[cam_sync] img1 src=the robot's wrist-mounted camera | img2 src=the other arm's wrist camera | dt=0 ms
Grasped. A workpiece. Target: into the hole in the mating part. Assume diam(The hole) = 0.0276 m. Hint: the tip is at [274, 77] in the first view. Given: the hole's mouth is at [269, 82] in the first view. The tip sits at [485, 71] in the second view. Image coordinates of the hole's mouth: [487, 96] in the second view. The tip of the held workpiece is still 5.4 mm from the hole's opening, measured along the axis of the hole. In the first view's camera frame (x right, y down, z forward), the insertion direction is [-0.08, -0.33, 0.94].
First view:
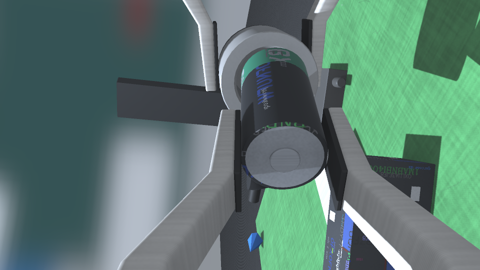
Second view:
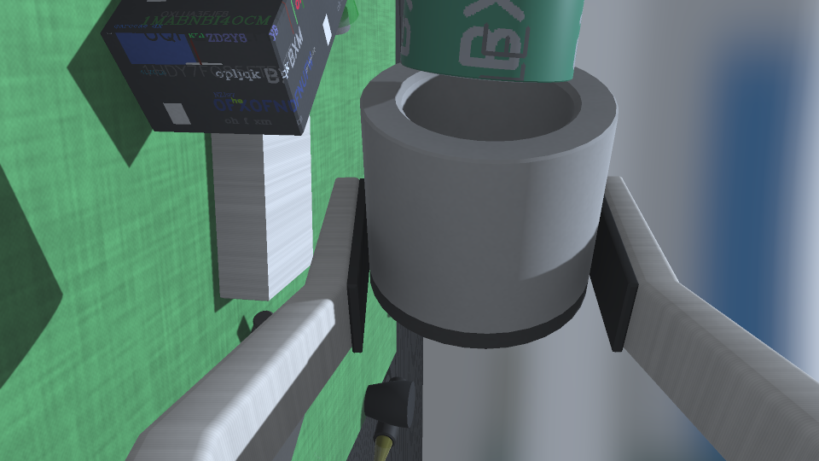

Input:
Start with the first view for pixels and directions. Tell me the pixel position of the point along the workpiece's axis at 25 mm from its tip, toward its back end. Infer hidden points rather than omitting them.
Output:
[278, 112]
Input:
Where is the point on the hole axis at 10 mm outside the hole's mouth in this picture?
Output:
[273, 87]
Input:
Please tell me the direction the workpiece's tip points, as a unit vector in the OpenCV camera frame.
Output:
[0.00, -0.59, 0.80]
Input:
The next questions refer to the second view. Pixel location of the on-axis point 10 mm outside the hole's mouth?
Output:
[491, 35]
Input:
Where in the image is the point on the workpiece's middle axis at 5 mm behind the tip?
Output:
[489, 37]
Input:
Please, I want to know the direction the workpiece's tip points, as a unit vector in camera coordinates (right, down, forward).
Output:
[-0.08, 0.94, 0.32]
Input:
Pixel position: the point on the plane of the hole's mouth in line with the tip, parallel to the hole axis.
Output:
[483, 104]
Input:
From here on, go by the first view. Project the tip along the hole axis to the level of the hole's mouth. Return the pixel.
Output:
[272, 75]
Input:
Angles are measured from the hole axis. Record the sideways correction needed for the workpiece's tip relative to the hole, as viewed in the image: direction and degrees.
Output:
Left, 4°
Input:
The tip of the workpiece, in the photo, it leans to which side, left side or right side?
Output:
right
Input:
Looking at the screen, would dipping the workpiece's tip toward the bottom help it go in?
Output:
Yes
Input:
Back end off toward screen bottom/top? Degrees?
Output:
Toward screen bottom, 17°
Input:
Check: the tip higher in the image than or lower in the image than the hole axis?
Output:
Higher
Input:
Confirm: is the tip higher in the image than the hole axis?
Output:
Yes
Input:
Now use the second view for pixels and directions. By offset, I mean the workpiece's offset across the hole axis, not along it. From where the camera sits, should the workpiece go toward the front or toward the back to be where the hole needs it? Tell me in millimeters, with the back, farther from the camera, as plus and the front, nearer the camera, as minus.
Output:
+3.0 mm
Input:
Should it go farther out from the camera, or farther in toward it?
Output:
Farther out from the camera, 3.0 mm.
